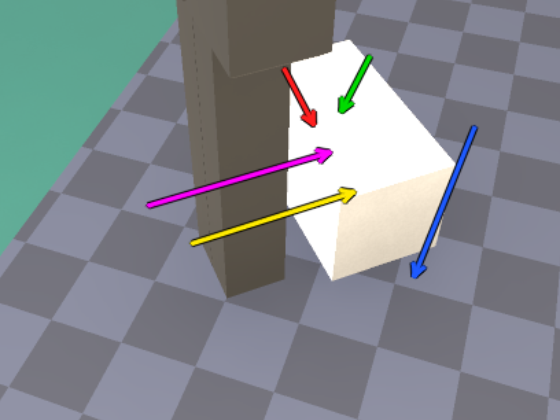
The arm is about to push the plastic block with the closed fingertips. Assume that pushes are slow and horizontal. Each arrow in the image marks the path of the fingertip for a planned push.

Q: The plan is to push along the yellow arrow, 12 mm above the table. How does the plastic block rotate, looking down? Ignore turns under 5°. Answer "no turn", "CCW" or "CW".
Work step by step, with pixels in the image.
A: The push goes from (192, 243) to (353, 192).
In the image, it goes mostly right.
The center of mass is at (341, 153). Projected to the push's height, it's at (340, 159).
The push's line passes below the center of mass.
Pushing right, below the center of mass, turns it counterclockwise.
Answer: CCW
